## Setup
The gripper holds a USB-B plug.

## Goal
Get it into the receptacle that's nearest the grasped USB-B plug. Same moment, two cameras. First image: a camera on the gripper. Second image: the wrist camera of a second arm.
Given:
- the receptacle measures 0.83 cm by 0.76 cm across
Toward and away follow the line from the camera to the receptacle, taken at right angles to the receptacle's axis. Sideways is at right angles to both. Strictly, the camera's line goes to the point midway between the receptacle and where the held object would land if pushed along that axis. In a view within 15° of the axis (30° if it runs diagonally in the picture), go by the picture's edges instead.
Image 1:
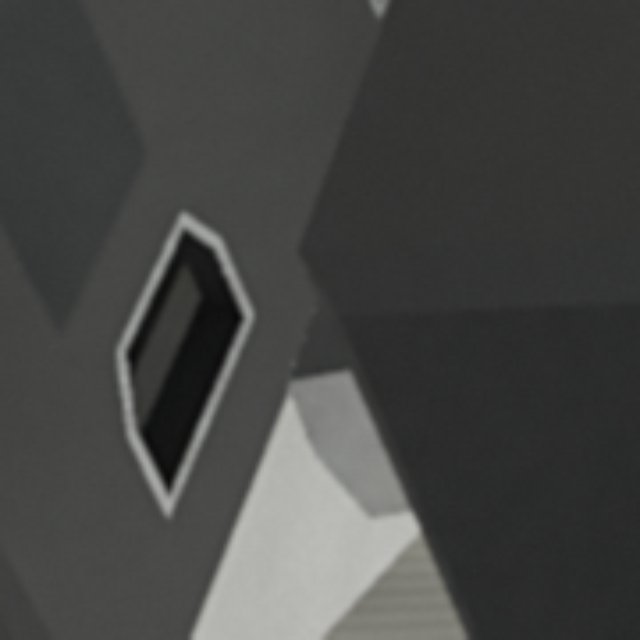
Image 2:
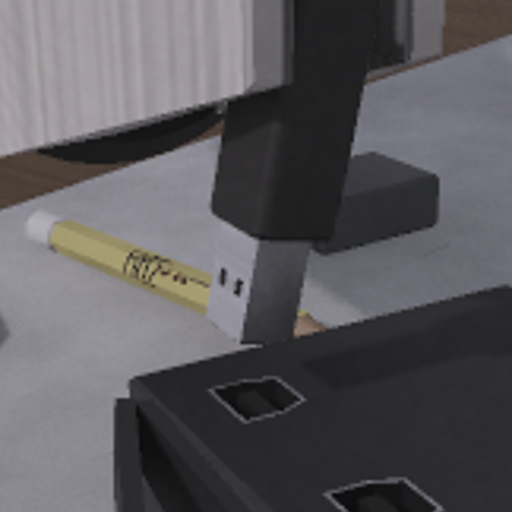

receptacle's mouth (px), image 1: (181, 347)
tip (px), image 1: (353, 372)
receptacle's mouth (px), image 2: (258, 397)
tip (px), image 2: (251, 331)
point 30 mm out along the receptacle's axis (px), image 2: (250, 137)
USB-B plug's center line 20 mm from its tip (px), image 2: (283, 153)
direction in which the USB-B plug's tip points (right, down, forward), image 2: [-0.13, 0.94, 0.32]
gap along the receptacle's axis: 7.6 mm
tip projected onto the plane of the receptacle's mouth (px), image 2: (253, 392)
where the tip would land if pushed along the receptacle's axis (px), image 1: (167, 377)

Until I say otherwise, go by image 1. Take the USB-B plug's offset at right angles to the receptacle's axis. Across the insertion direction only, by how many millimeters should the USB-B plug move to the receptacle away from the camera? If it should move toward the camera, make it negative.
+0.8 mm

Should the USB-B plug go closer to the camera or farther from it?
Farther

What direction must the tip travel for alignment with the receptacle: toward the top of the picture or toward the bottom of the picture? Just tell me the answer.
up

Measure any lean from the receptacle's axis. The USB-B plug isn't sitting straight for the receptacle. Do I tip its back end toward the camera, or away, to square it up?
Away

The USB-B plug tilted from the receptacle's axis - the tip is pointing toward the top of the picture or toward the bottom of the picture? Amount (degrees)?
7 degrees down

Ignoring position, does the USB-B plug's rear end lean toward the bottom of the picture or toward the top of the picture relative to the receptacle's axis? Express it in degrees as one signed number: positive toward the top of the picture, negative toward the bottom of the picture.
7
